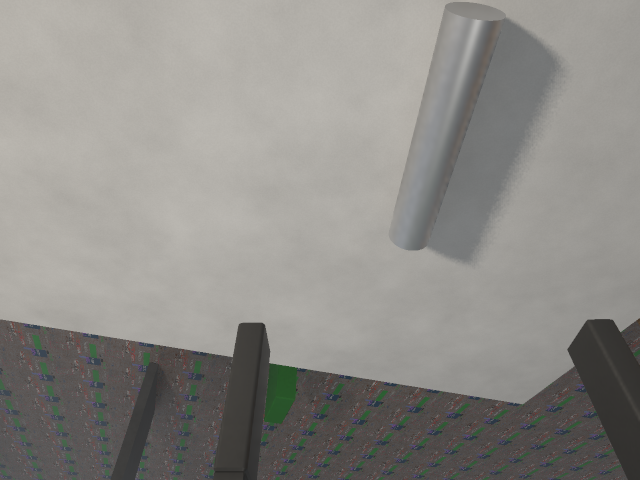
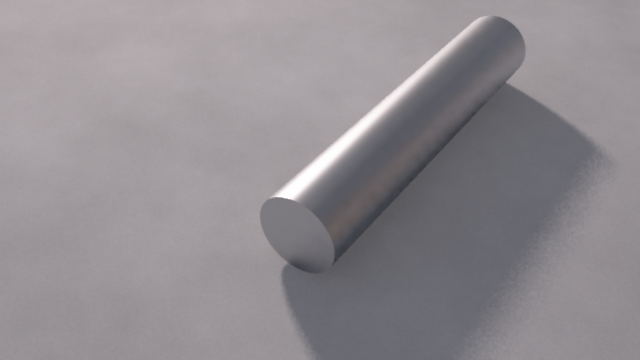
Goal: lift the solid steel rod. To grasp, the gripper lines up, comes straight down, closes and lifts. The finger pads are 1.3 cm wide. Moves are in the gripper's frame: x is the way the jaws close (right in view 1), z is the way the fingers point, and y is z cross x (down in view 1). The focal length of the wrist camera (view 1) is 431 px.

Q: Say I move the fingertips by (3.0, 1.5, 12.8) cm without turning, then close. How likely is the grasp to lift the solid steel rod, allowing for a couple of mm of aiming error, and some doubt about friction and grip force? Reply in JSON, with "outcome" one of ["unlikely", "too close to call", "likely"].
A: {"outcome": "too close to call"}
